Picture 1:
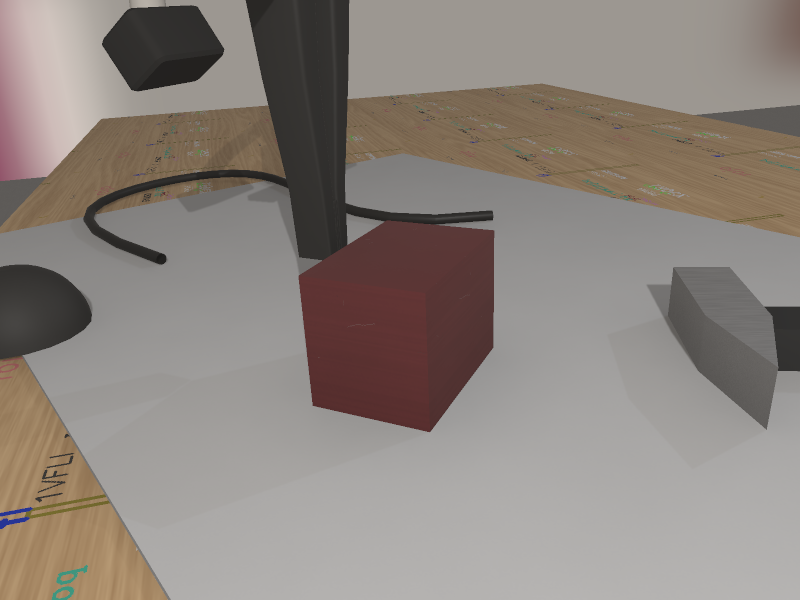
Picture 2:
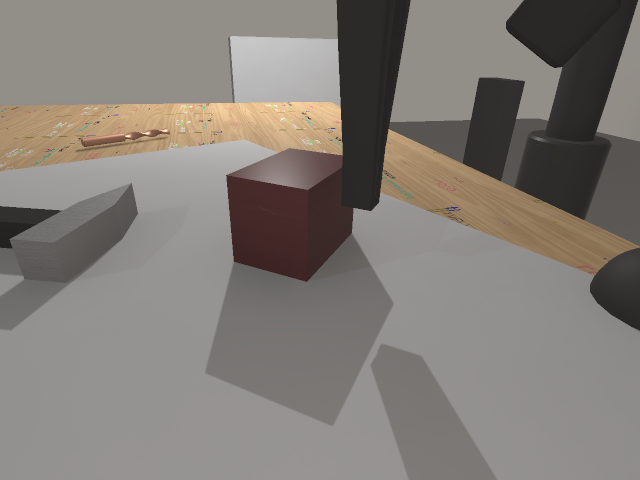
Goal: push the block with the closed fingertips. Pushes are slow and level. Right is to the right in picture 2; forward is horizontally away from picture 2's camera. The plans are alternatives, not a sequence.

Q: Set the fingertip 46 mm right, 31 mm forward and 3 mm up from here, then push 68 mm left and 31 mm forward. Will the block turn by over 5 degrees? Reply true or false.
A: true

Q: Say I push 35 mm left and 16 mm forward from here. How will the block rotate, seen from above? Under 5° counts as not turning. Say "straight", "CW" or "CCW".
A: CW

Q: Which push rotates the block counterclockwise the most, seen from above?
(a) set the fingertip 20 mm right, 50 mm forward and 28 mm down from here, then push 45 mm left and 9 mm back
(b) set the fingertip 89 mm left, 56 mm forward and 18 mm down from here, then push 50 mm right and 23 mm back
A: (a)
